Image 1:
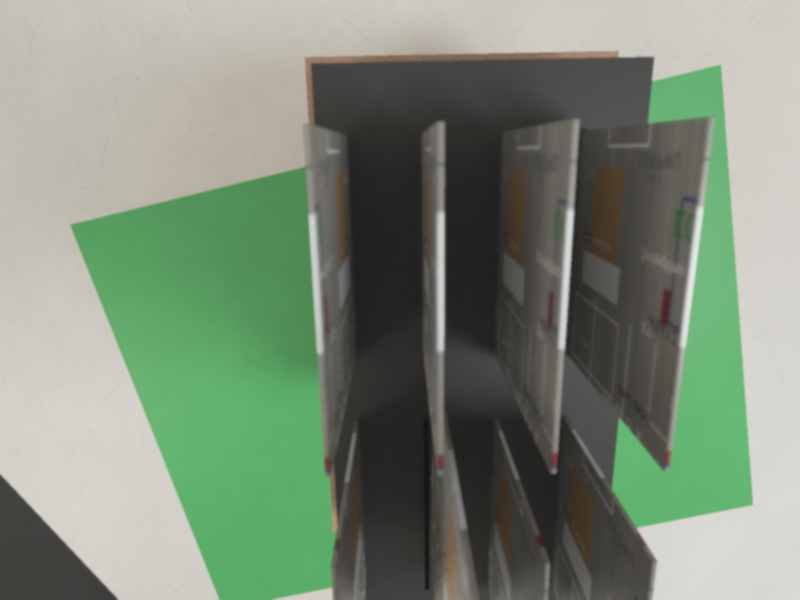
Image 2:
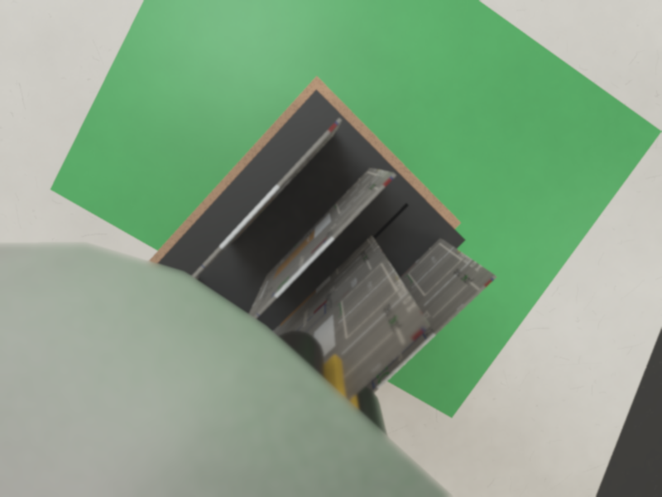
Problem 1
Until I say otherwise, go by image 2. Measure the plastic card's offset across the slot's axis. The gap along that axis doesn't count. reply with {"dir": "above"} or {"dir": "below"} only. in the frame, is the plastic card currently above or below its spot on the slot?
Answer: {"dir": "below"}
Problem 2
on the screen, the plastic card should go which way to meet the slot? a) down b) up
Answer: b
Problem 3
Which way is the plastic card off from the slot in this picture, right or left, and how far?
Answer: Left, 12.9 mm
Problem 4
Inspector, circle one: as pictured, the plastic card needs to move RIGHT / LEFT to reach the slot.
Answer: Right
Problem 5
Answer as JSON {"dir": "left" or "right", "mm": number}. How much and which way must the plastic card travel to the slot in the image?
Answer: {"dir": "right", "mm": 12.9}
